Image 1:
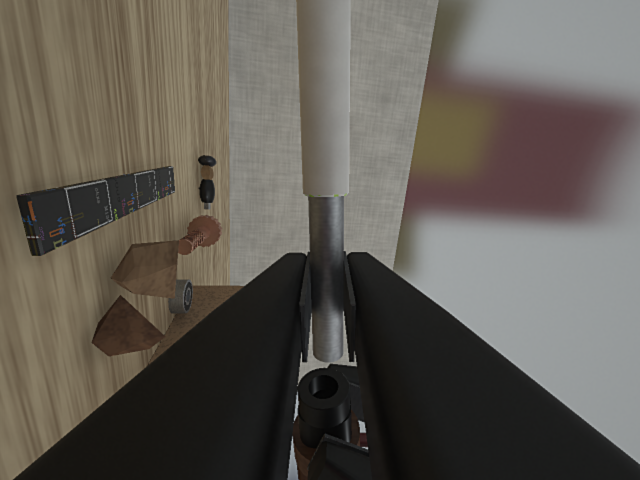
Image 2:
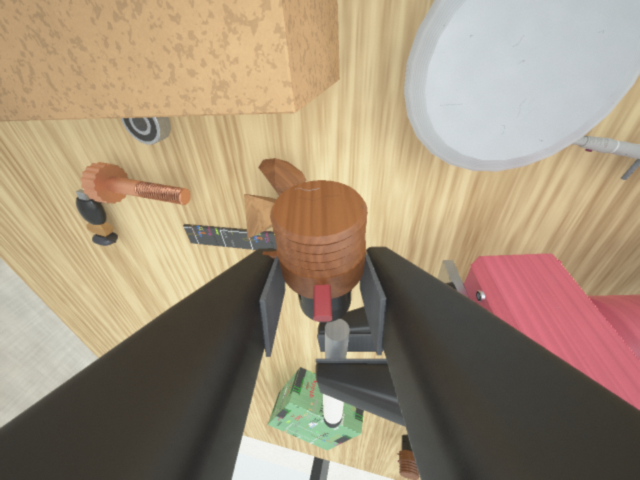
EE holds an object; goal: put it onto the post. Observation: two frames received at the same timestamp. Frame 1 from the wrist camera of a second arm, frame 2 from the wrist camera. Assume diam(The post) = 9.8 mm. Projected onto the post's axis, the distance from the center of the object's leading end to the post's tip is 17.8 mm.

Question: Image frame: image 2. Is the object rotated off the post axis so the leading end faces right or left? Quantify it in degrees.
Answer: right, 2°
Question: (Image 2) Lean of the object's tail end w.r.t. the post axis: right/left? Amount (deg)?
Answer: left, 2°
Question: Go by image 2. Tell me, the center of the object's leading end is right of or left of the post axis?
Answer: left
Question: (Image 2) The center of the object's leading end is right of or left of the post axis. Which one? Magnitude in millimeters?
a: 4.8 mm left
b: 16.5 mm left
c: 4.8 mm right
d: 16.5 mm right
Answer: a
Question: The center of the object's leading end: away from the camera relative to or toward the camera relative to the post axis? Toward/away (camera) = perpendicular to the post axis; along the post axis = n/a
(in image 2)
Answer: away
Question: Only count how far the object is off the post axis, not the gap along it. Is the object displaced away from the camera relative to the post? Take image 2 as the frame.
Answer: Yes
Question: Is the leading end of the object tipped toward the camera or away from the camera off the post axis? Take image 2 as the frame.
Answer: away
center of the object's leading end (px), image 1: [323, 386]
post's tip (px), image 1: [328, 351]
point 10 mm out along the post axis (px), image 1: [328, 378]
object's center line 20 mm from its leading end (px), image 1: [326, 428]
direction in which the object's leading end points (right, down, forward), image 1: [-0.05, -0.96, -0.29]
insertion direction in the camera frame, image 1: [-0.02, -0.97, -0.25]
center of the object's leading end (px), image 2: [325, 299]
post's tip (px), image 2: [337, 329]
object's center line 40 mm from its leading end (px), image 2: [318, 212]
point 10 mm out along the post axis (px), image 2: [337, 315]
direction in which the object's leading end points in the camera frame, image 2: [0.05, 0.71, 0.70]
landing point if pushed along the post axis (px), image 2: [325, 324]
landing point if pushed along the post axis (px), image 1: [322, 342]
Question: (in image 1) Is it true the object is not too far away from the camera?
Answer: No
